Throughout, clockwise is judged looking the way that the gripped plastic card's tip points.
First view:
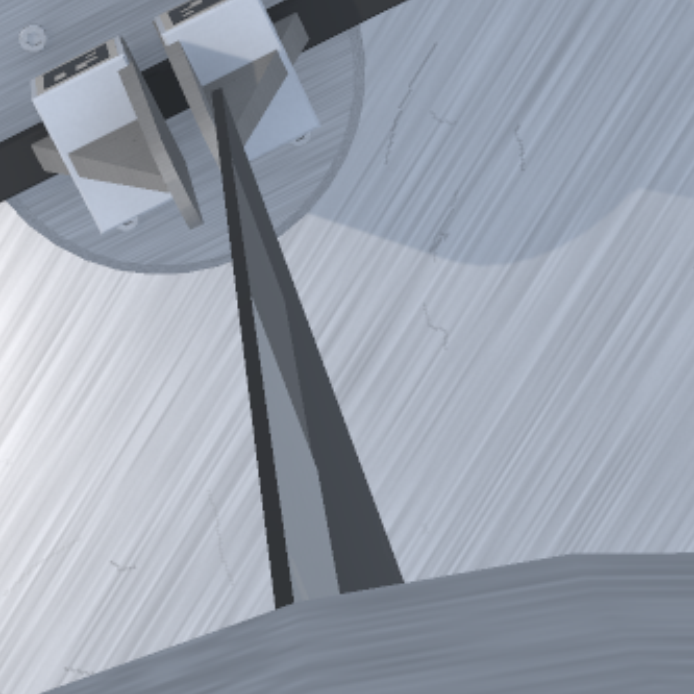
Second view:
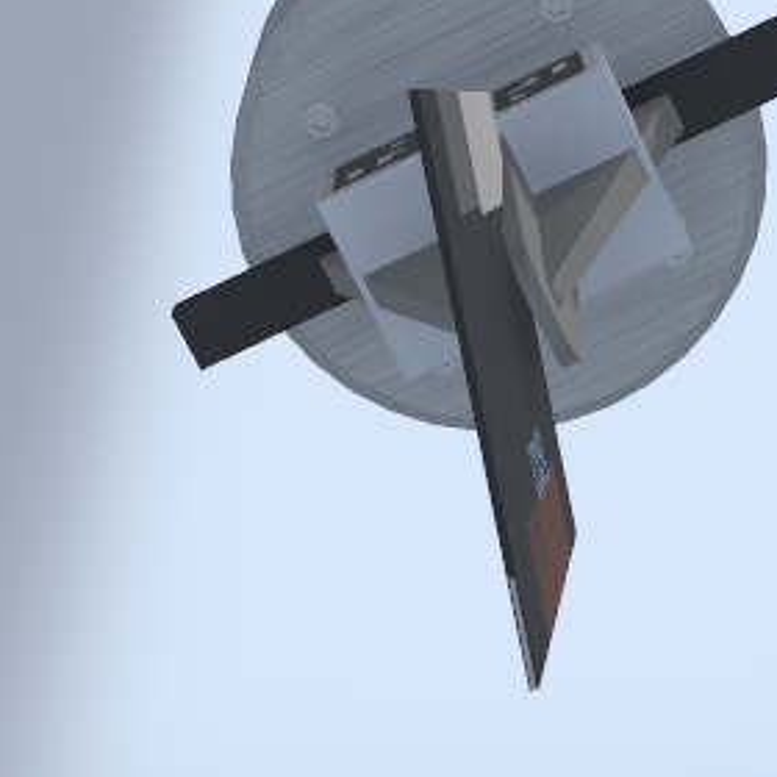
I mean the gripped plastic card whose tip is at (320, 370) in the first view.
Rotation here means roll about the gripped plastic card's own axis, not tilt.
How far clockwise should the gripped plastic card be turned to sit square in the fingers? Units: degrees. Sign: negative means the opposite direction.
14
